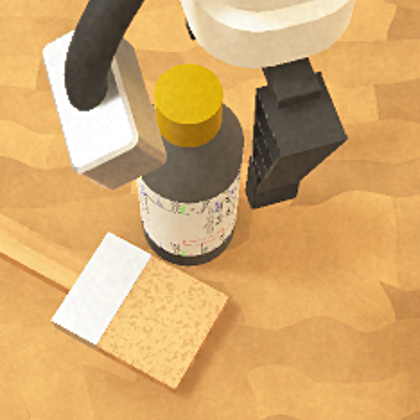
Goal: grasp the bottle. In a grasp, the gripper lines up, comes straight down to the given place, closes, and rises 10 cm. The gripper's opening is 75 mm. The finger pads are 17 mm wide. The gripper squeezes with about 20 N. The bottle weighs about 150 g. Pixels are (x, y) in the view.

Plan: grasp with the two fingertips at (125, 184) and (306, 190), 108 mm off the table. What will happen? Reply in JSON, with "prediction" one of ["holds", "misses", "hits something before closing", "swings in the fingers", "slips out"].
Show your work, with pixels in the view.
Way in: clear.
Between the pads: nothing. They close 7 mm to the side of it.
Answer: {"prediction": "misses"}
